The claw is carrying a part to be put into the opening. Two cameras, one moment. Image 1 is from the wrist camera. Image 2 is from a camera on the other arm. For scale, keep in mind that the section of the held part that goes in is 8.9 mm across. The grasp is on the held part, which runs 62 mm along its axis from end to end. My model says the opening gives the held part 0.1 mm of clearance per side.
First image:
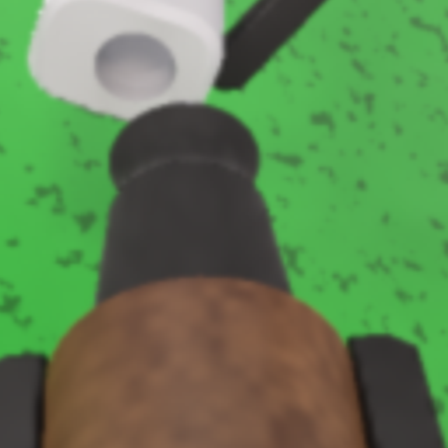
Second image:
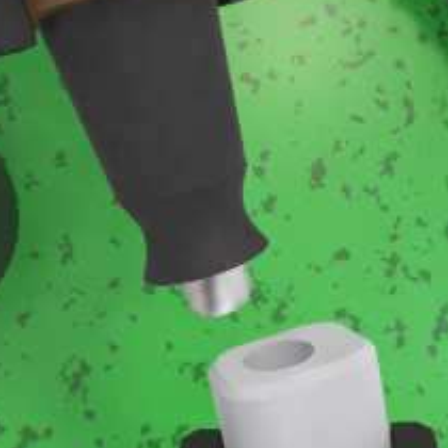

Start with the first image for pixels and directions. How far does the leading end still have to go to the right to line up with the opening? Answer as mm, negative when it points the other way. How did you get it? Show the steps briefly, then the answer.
Leading end at (181, 128), opening at (134, 67)
Gap along the axis ≈ 8.7 mm
Pushed straight in, it lands at (185, 83)
Its miss has a component of 52.2 px to the right
Scale that way ≈ 9.0 px/mm
Offset = 52.2 / 9.0 = 5.8 mm
Answer: -5.8
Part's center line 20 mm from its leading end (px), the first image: (190, 258)
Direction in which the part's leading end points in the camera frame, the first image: [0.00, -0.59, 0.81]
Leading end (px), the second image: (220, 304)
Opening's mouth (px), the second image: (278, 355)
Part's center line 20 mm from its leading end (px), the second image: (169, 142)
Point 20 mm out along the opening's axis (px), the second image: (247, 201)
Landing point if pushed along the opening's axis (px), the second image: (235, 369)
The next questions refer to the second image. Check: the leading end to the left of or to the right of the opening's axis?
Left
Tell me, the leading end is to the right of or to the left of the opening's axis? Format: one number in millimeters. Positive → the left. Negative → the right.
5.7
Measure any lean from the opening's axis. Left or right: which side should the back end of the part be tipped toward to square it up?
Right
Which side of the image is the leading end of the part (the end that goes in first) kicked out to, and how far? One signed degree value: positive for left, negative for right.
-4°
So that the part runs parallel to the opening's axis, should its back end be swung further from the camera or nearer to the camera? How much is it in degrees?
Further, 2°
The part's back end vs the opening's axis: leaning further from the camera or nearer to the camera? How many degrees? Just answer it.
Nearer, 2°
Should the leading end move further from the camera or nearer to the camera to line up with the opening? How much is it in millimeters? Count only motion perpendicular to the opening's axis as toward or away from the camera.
Further, 1.6 mm
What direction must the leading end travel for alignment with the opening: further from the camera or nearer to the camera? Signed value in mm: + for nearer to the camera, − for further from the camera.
-1.6
